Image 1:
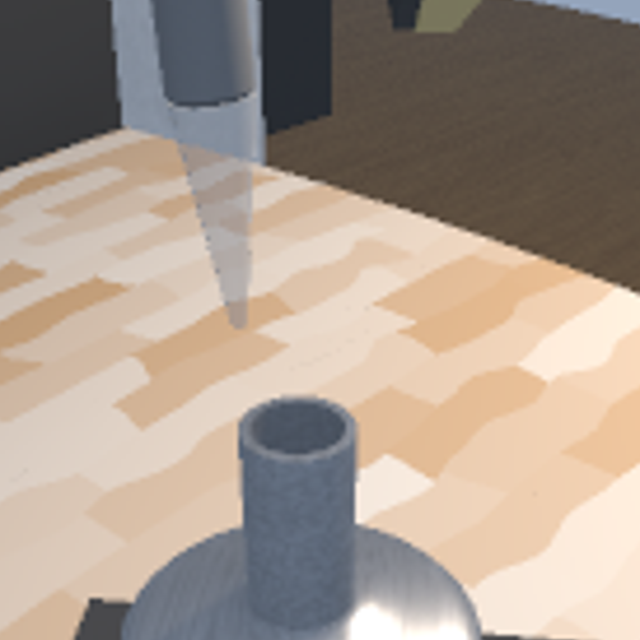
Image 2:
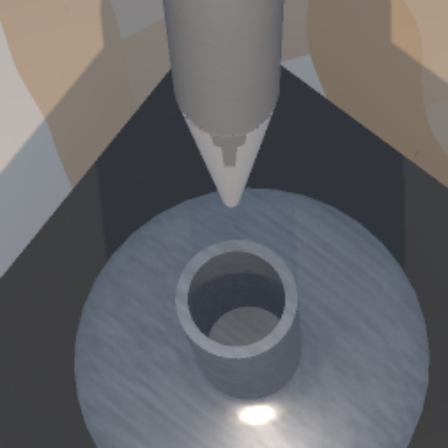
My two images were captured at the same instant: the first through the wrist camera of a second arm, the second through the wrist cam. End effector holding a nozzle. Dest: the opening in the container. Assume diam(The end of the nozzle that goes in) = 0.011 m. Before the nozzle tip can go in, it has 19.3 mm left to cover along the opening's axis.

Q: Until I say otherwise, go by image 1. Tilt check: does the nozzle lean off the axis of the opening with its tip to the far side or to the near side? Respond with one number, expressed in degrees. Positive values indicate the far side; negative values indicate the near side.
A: -1.7

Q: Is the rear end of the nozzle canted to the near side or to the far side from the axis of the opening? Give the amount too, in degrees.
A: far side, 1.7°

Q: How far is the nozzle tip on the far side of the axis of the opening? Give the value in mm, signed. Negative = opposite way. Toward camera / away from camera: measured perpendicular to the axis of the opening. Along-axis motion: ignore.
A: -3.3

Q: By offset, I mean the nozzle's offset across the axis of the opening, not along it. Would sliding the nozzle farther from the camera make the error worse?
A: No

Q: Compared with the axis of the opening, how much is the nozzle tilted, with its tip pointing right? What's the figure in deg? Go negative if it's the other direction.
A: 3.5

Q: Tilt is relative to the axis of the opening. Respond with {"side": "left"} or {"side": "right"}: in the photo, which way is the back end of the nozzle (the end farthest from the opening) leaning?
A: {"side": "left"}
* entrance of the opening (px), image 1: (297, 427)
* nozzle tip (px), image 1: (239, 325)
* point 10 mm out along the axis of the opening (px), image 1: (296, 369)
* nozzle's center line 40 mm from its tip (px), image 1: (203, 37)
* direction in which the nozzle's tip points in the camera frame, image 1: [0.10, 0.76, 0.64]
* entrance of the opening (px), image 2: (236, 298)
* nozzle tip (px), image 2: (231, 199)
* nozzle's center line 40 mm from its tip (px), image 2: (225, 54)
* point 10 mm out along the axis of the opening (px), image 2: (231, 280)
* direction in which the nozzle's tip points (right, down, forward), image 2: [-0.06, 0.14, 0.99]
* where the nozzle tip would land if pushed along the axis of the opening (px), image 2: (240, 242)
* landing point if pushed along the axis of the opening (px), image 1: (245, 441)

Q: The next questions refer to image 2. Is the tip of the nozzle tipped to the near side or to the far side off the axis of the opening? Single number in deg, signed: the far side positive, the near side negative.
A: -1.6

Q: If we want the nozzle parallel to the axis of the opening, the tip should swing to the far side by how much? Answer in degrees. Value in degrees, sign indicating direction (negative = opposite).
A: 1.6

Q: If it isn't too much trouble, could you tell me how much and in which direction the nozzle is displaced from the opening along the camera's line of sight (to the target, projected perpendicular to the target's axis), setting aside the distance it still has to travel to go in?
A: 8.0 mm away from the camera

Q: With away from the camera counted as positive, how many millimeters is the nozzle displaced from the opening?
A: 8.0 mm
